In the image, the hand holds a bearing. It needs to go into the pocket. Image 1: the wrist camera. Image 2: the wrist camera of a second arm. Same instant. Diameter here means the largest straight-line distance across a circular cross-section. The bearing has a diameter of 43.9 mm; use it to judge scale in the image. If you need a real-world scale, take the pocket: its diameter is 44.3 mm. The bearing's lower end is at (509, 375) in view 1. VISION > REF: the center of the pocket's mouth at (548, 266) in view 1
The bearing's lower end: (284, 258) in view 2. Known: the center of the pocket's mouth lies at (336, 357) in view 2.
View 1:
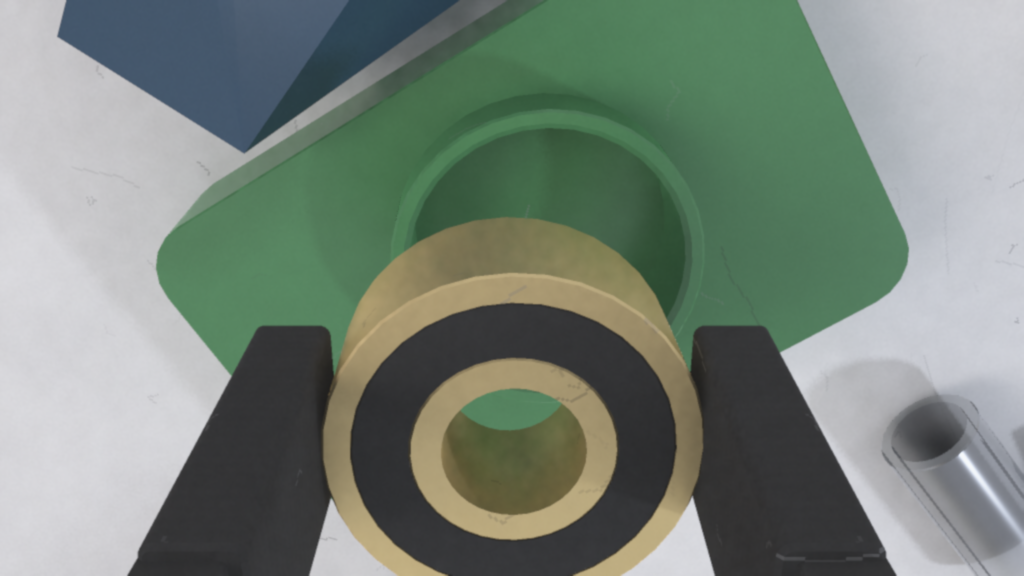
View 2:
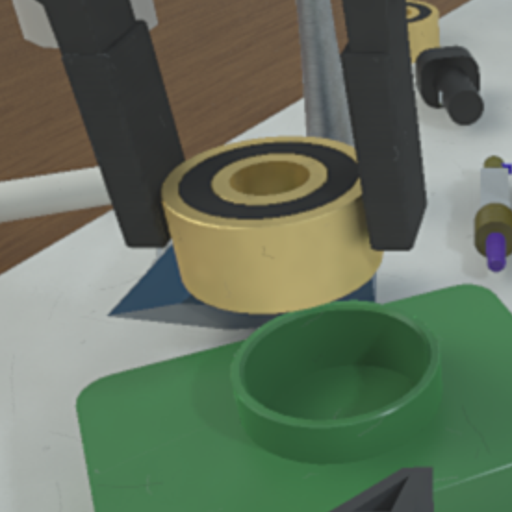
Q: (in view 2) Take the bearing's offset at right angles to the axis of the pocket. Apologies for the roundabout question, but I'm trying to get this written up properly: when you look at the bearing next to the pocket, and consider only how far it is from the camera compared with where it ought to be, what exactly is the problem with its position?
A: It's too close to the camera

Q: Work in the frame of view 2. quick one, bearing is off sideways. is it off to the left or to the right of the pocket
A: to the left

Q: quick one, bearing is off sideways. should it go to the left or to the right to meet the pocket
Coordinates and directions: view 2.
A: to the right

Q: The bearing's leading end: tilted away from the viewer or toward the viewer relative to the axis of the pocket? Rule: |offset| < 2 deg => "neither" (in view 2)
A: neither

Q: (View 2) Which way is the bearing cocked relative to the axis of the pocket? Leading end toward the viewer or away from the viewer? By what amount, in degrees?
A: toward, 1 deg

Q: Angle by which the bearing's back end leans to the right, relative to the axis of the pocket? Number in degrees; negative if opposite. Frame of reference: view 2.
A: 0
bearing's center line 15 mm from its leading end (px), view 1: (512, 432)
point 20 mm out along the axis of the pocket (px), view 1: (558, 318)
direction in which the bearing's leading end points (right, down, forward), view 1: [-0.03, -0.37, 0.93]
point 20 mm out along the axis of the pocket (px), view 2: (326, 289)
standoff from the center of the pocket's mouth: 30 mm
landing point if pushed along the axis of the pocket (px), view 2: (302, 364)
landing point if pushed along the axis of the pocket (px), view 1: (502, 287)

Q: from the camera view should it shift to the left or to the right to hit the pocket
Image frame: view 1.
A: to the right

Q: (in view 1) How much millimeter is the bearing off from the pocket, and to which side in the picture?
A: 8 mm to the left
